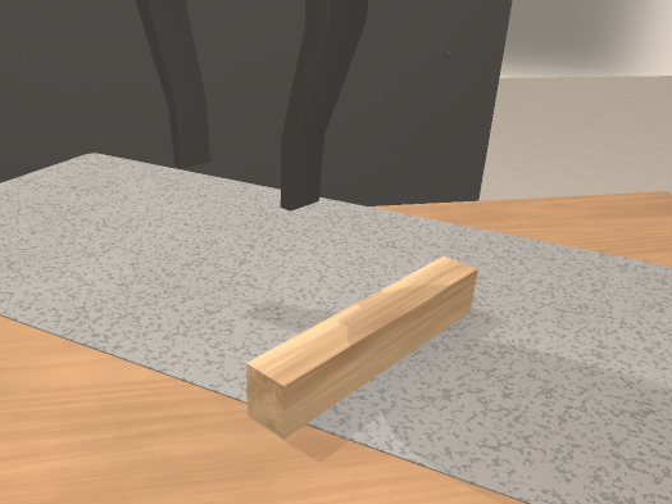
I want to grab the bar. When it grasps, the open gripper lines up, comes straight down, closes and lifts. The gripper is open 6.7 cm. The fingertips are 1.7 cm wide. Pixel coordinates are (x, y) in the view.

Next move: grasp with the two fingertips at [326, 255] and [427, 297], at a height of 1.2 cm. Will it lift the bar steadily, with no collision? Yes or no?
No
